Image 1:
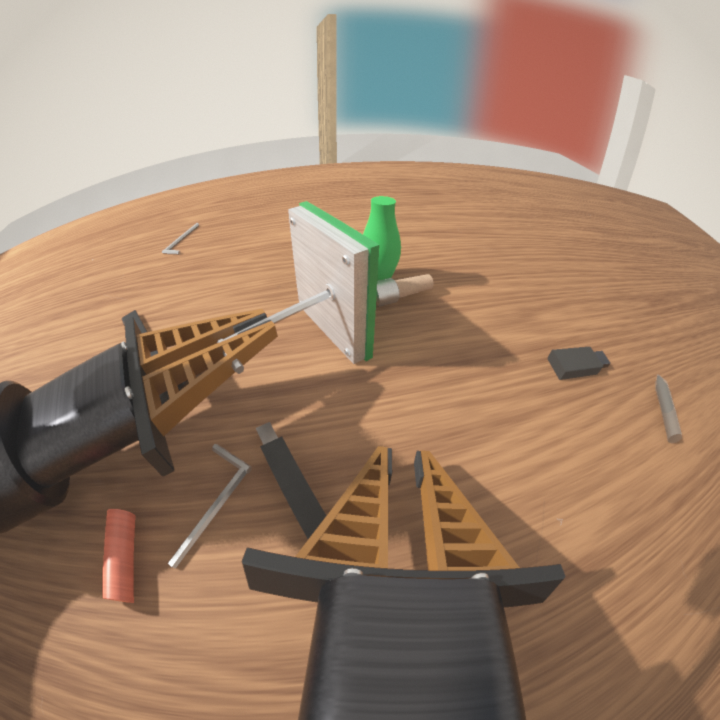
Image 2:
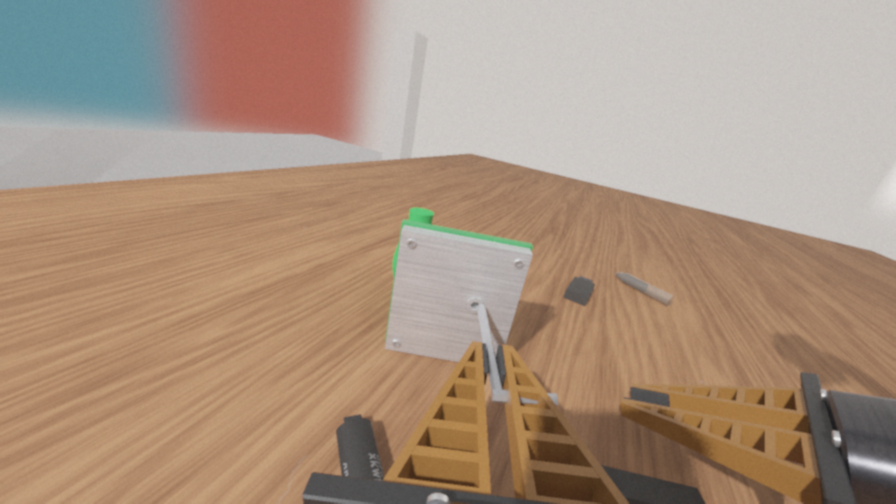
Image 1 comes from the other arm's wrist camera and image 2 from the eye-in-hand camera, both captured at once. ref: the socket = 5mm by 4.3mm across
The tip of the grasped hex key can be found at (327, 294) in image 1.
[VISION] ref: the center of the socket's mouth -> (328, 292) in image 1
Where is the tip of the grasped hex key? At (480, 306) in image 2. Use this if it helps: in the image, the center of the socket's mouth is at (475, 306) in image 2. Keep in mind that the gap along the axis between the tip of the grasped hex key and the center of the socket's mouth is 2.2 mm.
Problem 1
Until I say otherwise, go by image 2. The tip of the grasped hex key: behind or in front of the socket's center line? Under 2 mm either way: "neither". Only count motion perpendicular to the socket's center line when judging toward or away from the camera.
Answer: neither
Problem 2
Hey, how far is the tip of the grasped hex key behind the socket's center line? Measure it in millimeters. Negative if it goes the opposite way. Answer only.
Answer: -0.7
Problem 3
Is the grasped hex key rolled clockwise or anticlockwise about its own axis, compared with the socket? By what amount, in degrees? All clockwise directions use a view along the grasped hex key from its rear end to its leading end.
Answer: Can't tell exactly from this view: somewhere between 0° and 32° anticlockwise. I'd look again from closer, or from another side.
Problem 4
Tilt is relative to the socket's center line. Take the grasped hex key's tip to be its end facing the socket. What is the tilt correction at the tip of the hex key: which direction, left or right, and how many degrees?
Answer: Right, 3°
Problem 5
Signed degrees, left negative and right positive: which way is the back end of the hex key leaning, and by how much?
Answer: +3°
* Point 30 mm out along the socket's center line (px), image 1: (277, 314)
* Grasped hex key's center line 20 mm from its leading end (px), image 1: (294, 309)
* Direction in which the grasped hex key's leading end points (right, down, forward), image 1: [0.78, -0.46, 0.43]
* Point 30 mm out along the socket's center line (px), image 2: (477, 342)
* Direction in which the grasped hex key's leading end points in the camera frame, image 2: [-0.01, -0.38, 0.92]
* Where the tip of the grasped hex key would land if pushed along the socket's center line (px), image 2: (480, 304)
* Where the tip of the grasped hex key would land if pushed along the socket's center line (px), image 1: (331, 292)
